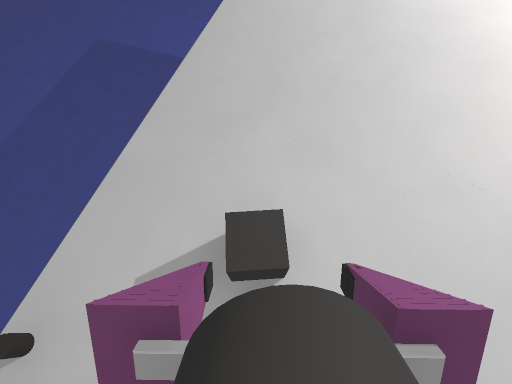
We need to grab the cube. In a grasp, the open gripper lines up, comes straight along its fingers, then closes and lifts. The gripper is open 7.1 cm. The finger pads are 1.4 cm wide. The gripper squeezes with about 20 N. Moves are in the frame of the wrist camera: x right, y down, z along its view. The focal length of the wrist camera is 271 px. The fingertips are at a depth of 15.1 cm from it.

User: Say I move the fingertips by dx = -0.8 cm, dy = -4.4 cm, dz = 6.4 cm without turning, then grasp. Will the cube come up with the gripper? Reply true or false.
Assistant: false

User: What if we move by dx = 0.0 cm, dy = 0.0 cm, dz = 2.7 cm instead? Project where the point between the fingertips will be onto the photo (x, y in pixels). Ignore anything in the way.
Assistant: (273, 261)

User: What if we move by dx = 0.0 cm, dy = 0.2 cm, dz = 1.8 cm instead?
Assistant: (274, 268)
